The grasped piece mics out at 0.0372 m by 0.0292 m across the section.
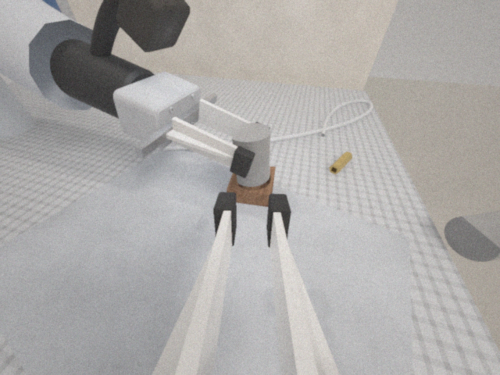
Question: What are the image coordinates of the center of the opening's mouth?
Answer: (252, 177)
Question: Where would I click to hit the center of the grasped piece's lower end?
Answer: (251, 174)
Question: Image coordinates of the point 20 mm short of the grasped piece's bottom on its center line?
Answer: (250, 158)
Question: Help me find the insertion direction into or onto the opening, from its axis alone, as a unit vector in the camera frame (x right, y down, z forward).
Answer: [-0.01, 0.72, 0.70]
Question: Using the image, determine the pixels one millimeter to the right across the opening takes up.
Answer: 0.9
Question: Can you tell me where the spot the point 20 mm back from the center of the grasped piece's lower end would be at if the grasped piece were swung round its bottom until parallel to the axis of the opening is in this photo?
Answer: (252, 159)
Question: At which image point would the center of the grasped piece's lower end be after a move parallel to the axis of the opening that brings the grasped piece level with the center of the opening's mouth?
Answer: (251, 183)
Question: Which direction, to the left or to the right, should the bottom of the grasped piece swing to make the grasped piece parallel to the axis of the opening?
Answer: left
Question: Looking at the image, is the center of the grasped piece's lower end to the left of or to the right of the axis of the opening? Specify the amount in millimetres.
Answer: 1.1 mm left
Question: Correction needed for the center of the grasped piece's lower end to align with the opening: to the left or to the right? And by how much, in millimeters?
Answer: 1.1 mm right
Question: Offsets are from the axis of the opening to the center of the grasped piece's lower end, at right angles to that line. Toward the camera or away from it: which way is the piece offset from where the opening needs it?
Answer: Toward
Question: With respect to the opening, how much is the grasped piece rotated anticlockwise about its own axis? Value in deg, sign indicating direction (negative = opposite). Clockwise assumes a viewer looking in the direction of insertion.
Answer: -5
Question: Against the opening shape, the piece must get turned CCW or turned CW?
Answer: CCW
